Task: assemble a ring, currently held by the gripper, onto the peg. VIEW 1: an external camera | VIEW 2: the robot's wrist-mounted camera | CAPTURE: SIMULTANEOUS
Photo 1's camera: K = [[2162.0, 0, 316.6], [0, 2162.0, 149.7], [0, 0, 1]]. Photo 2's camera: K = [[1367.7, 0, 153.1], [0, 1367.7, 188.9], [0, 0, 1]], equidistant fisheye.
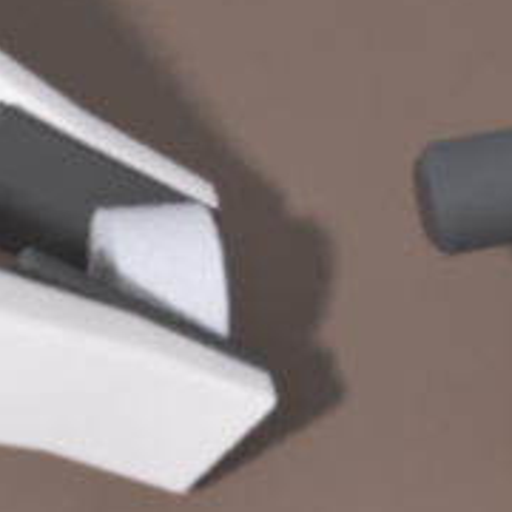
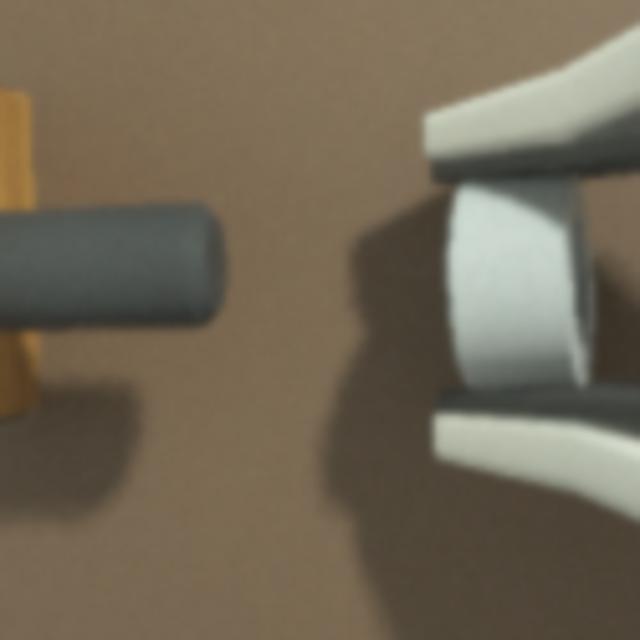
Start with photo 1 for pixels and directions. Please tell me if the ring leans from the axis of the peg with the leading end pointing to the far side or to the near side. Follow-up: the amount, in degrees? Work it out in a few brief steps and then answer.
If it were straight, the ring would be seen about 85° from end-on
It's seen about 78° from end-on
Its back end leans 85 - 78 = 7° to the near side, so its leading end points to the far side
=> 7 degrees to the far side
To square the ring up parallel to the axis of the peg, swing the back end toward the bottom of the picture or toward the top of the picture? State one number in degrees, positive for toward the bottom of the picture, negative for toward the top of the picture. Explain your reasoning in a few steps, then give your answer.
Leading end at (206, 299)
10 mm back along its center line: (122, 305)
If it were straight, that would be at (122, 315)
The difference has a component of 9.9 px toward the top of the picture
At about 8.61 px/mm, that's 9.9 / 8.61 = 1.1 mm
Its back end leans asin(1.1 / 10) = 6° that way, so its leading end points toward the bottom of the picture
=> +6
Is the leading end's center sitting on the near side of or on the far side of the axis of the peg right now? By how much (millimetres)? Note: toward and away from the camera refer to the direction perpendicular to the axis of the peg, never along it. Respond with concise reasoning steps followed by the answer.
Photo 1: leading end at (206, 299), peg at (424, 202)
Photo 2: leading end at (471, 285), peg at (216, 264)
Let g be the gap along the axis, d the offset away from photo 1's camera, and s the offset downward in photo 1
s ≈ 6.5 mm
In photo 1 it looks 27.2 mm out along the axis: 0.98 g + 0.2 d = 27.2
In photo 2 it looks 3.4 mm across the axis (down is positive): 0.72 d - 0.69 s = 3.4
Solving: g = 25.5 mm, d = 11.0 mm
=> 11.0 mm to the far side
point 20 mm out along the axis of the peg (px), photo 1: (253, 233)
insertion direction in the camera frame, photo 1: [0.97, -0.17, 0.15]
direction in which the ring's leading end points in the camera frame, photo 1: [0.96, -0.05, 0.26]
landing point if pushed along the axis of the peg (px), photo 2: (242, 293)
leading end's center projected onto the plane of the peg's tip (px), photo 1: (417, 259)
